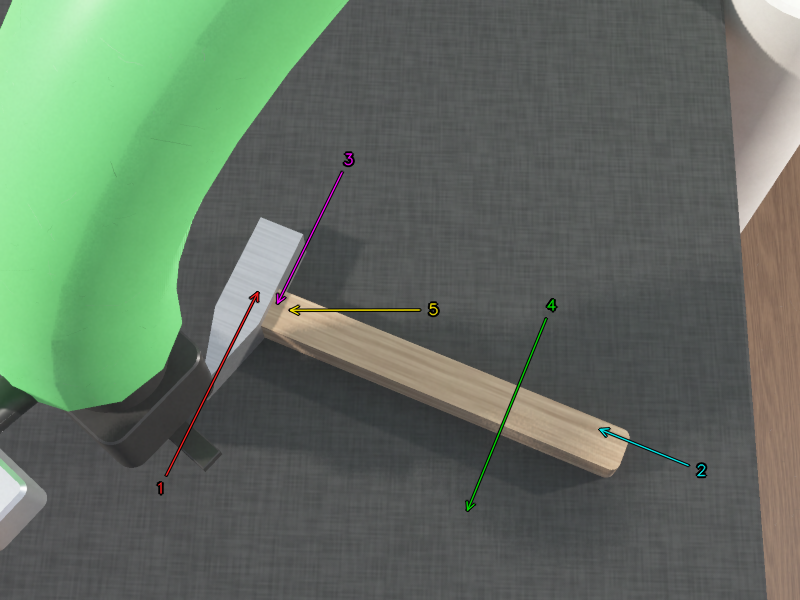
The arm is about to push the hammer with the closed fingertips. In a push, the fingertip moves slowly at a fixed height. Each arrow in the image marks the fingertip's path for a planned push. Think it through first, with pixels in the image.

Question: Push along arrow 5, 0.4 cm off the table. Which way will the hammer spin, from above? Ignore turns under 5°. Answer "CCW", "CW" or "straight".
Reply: Center of mass: (274, 307)
Path: (419, 310) to (290, 310)
Looking along the push, its line passes 0.1 cm right of the center of mass.
The fingertip meets that side 67° from head-on, so it slides along it, and the force ends up left of the center of mass.
That turns it clockwise.
Answer: CW
